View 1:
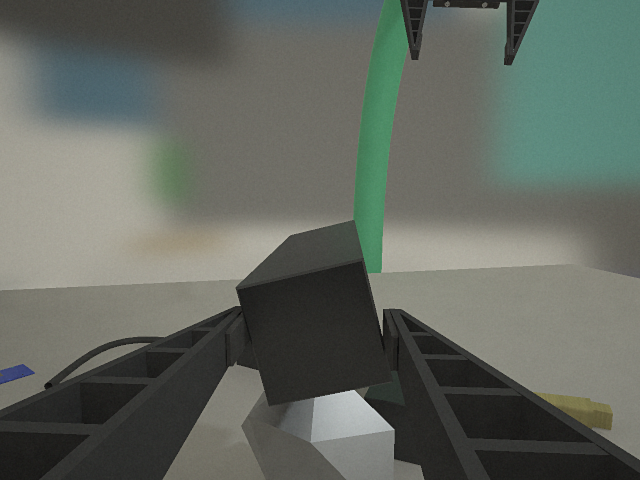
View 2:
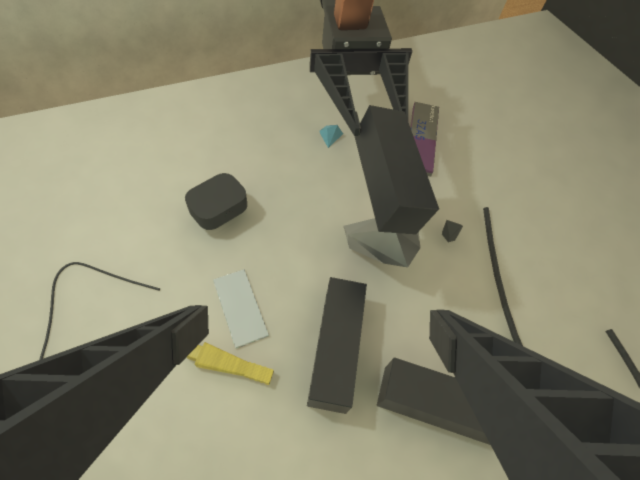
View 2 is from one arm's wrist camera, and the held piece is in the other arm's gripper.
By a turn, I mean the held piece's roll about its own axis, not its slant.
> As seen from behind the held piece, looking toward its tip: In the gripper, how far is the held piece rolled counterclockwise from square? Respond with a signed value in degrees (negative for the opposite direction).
14
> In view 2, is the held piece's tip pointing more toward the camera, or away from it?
Toward
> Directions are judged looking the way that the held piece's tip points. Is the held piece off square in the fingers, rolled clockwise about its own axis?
No
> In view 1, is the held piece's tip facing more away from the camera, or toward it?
Away
